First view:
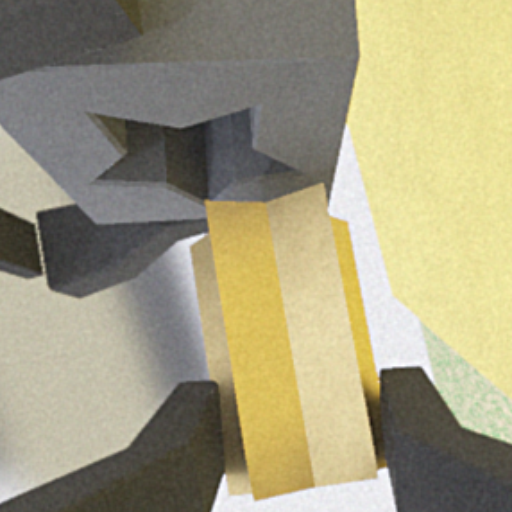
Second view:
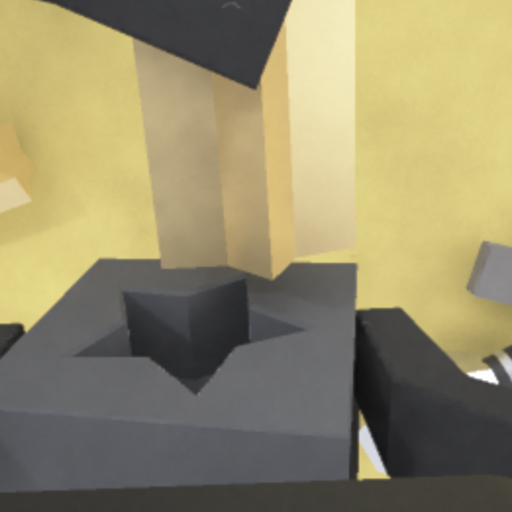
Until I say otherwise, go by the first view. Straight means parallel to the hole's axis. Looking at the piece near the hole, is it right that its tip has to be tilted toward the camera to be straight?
Yes
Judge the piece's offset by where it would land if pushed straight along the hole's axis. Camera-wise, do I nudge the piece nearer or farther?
nearer
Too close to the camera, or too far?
Too far.
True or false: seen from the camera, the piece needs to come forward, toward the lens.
True
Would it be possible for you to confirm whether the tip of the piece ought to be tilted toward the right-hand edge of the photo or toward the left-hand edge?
It ought to be tilted toward the right-hand edge.
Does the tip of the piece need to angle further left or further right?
Further right
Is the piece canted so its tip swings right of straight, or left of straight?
Left
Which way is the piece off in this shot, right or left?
It's off to the right.
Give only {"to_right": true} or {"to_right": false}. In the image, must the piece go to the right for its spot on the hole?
{"to_right": false}
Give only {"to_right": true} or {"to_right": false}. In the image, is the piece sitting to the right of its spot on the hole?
{"to_right": true}
